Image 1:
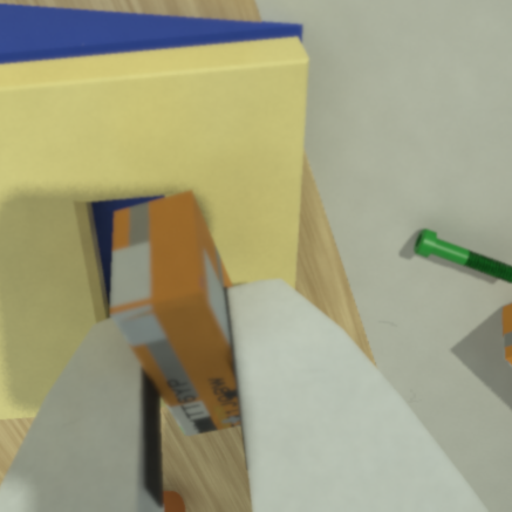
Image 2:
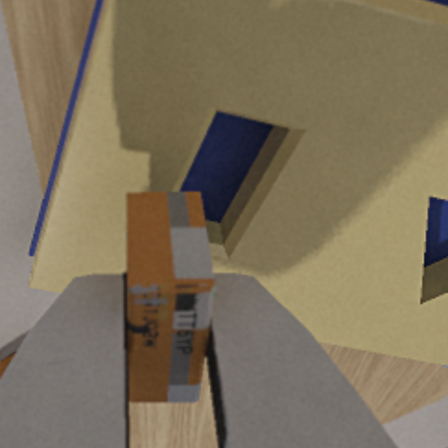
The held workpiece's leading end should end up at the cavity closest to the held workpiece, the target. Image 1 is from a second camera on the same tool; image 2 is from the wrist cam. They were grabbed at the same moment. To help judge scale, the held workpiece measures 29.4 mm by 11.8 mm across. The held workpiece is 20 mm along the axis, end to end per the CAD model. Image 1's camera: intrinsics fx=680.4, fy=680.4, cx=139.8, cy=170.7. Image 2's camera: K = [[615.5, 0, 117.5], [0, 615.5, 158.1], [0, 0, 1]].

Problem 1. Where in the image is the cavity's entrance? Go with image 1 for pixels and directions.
(134, 273)
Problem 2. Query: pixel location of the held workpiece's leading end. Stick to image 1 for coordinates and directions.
(184, 264)
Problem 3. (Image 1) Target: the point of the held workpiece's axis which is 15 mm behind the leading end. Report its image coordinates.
(190, 342)
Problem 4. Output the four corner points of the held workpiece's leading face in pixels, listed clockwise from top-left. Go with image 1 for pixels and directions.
(121, 210), (188, 191), (239, 310), (181, 324)
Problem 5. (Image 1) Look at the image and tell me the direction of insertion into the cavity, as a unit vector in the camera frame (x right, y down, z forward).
[-0.02, -0.58, 0.81]
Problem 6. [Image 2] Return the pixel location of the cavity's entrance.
(220, 191)
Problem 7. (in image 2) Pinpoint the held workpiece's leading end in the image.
(159, 251)
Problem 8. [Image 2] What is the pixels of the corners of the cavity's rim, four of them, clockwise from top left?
(217, 117), (292, 134), (223, 252), (160, 239)
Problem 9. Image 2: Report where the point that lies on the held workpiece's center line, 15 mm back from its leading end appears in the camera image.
(165, 323)
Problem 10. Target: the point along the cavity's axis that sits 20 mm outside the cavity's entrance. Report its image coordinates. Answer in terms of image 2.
(232, 282)
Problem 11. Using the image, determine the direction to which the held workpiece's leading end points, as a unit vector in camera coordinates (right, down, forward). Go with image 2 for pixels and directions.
[0.00, -0.62, 0.78]
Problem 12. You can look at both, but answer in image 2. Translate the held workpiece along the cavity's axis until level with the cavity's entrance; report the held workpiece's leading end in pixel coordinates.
(158, 216)
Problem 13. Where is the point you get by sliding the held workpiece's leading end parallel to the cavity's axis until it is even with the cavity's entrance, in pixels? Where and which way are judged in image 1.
(180, 228)
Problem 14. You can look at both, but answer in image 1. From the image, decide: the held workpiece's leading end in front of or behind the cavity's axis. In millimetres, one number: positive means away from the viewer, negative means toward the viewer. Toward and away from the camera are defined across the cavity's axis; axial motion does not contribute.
-9.6
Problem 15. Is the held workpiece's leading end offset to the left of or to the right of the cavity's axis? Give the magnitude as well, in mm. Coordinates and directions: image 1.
8.3 mm right
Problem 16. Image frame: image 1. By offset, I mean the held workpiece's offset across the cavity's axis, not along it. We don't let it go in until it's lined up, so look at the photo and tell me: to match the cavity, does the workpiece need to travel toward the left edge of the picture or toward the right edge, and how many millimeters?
Toward the left edge, 8.3 mm
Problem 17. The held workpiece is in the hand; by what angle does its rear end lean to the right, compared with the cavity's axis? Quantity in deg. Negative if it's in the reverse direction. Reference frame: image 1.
-1
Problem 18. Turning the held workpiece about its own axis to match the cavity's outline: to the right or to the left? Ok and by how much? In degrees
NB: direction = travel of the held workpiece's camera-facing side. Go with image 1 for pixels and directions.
15° right
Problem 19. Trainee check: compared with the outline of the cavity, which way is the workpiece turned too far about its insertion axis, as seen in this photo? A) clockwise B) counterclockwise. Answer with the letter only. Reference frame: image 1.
B
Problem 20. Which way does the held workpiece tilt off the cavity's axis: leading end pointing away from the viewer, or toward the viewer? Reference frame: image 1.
toward
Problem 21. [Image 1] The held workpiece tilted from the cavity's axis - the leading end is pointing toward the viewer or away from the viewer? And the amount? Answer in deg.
3° toward
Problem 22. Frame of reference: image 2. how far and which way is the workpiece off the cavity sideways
11.5 mm left
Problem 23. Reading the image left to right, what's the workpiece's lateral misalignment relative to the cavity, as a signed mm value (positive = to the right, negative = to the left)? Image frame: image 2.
-11.5 mm
